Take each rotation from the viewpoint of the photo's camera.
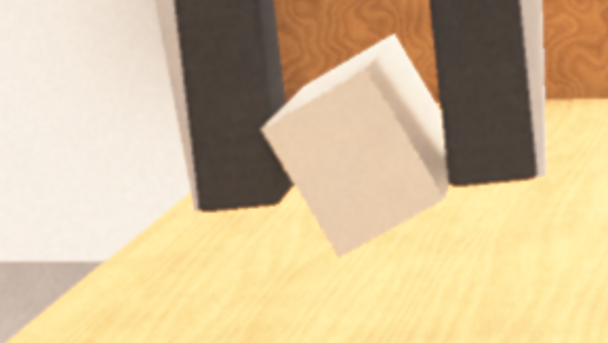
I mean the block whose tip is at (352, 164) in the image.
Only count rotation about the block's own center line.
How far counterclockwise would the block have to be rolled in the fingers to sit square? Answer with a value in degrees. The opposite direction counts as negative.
-24

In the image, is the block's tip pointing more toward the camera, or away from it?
Toward
